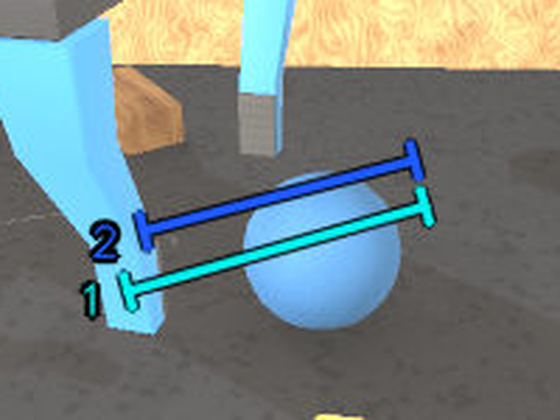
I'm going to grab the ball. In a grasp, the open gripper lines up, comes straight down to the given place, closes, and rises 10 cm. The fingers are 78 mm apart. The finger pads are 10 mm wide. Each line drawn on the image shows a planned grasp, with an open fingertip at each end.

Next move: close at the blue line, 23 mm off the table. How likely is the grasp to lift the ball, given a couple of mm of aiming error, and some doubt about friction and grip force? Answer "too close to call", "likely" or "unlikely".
unlikely
